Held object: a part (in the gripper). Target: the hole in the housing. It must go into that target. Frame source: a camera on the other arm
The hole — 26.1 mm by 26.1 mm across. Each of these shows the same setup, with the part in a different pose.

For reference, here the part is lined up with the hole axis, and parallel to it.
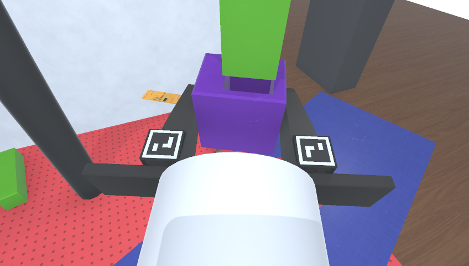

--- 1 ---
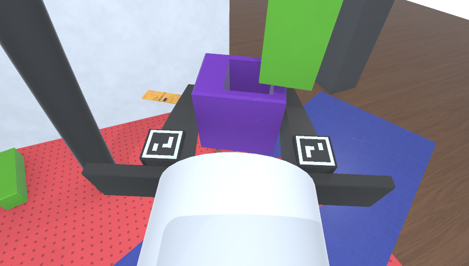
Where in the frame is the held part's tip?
[286, 72]
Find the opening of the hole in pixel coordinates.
[249, 75]
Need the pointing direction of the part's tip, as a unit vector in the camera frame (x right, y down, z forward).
[-0.02, 0.64, 0.77]

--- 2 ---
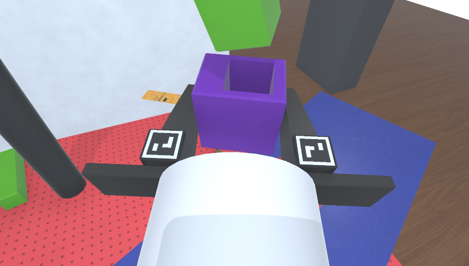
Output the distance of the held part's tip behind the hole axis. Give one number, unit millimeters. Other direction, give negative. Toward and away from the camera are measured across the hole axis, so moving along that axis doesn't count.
1
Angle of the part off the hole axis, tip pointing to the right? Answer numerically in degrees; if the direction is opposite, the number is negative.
19
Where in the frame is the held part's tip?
[249, 33]
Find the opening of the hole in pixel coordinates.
[249, 75]
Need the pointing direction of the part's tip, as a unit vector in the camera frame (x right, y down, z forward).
[0.30, 0.60, 0.74]

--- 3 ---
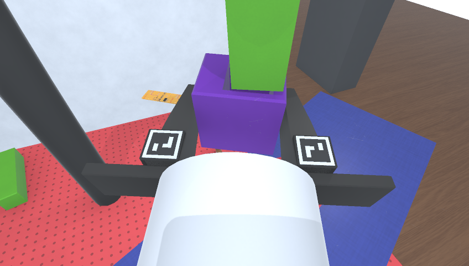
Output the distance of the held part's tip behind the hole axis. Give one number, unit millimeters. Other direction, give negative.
-1
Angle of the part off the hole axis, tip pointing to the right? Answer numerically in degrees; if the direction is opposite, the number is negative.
2
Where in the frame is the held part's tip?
[258, 74]
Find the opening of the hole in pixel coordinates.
[249, 75]
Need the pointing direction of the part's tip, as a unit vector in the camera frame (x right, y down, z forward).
[0.03, 0.57, 0.82]

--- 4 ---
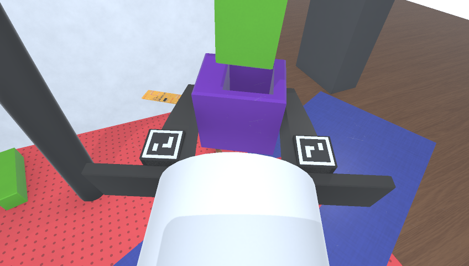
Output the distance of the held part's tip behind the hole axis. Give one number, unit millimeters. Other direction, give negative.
-2
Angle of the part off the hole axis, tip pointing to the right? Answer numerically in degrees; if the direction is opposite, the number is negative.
-2
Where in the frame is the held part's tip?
[246, 51]
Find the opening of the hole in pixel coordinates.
[249, 75]
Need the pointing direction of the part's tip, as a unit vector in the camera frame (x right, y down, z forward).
[-0.05, 0.61, 0.79]
